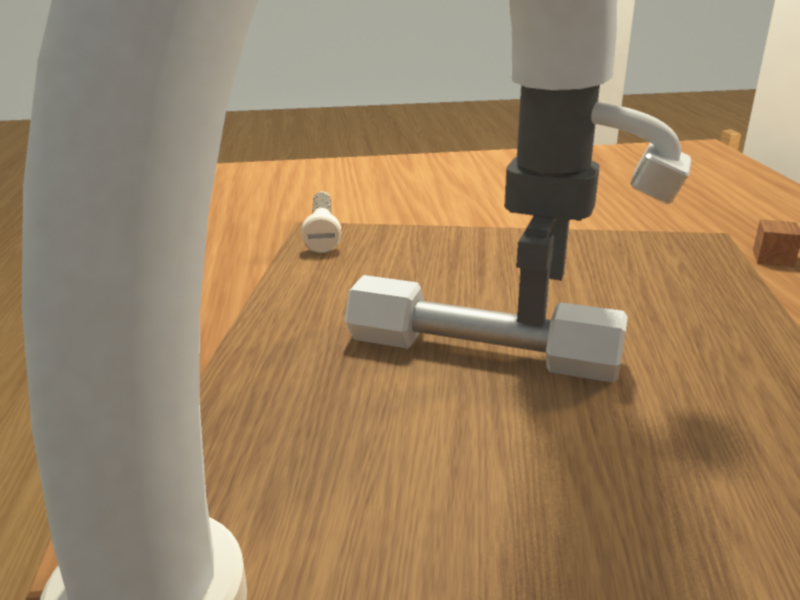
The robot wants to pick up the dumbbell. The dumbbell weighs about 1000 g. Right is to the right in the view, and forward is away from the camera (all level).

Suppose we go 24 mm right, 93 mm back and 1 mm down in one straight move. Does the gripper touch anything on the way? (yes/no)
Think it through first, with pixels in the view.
Path of the gripper's tip: [541, 297] to [605, 367]
Height above the table: 34 mm to 32 mm
After 9 mm, a finger hits the dumbbell at [551, 318].
Answer: yes
